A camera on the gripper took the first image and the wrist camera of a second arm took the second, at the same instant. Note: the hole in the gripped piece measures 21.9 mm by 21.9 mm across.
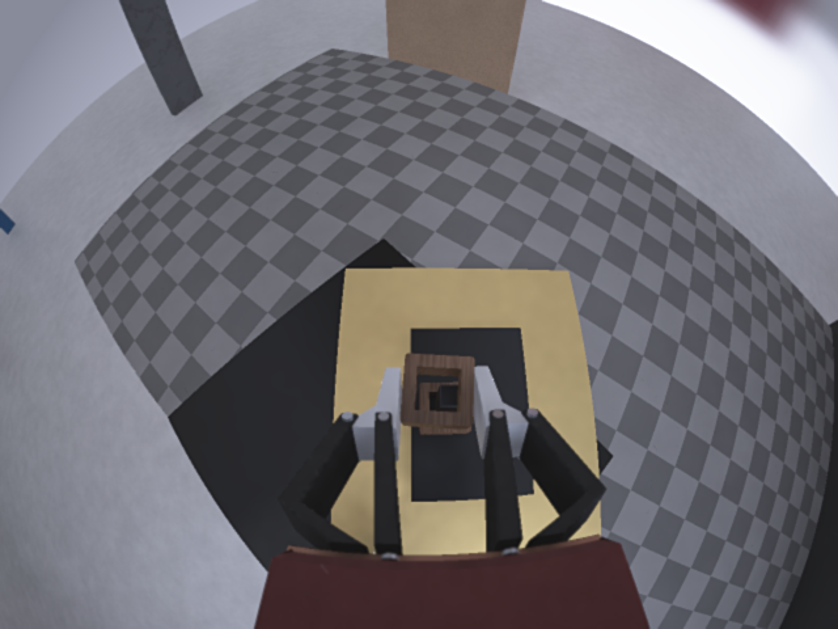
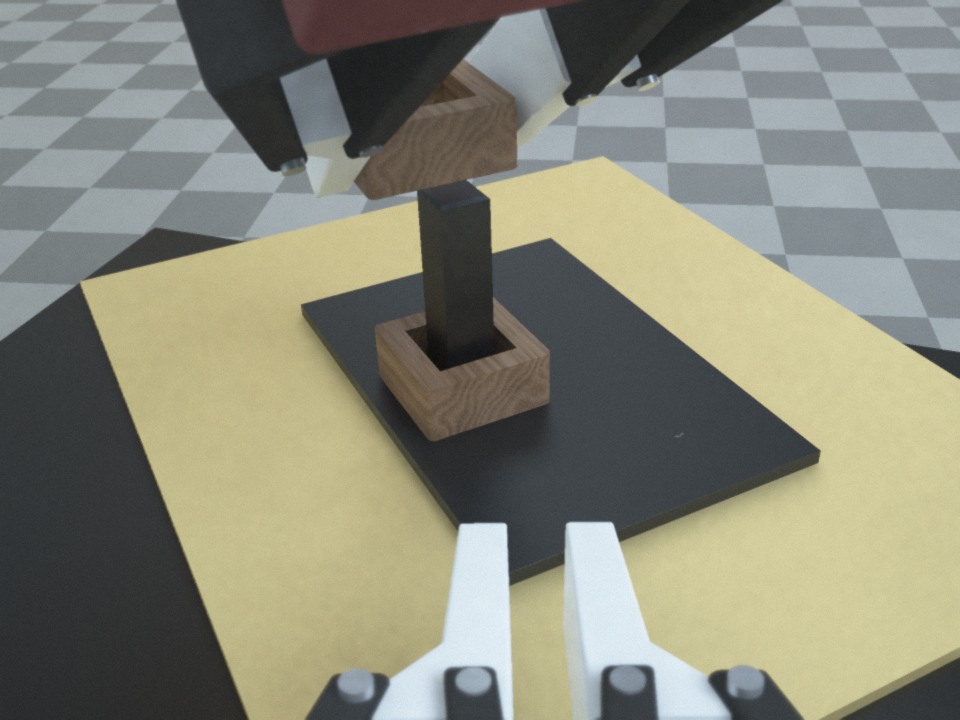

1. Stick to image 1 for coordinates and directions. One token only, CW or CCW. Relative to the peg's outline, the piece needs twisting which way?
CCW

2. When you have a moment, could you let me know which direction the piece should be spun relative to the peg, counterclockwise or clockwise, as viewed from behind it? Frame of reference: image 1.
Counterclockwise

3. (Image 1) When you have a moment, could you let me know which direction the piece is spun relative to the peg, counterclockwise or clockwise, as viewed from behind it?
Clockwise

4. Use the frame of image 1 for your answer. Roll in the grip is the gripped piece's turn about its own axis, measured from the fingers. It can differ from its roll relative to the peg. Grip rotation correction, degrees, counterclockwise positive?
+4°

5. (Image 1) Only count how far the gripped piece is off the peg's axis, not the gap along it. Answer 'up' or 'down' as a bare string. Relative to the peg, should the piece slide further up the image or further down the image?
up

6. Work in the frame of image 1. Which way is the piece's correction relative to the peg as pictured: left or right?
Right

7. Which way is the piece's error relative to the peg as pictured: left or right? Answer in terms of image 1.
Left
